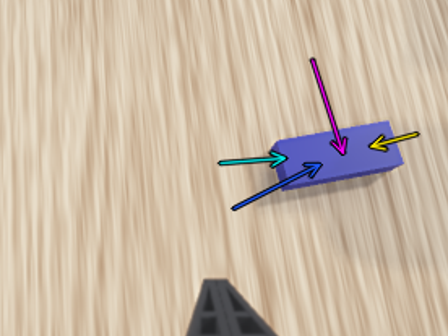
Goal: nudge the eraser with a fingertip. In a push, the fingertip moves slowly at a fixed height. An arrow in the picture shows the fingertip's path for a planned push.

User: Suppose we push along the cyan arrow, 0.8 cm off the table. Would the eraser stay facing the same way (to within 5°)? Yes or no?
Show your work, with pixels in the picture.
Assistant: The push goes from [220, 163] to [284, 158].
In the picture, it goes mostly right.
The center of mass is at [334, 156].
The push's line passes through the center of mass.
Pushing right, through the center of mass, slides it with almost no turn.
Answer: Yes
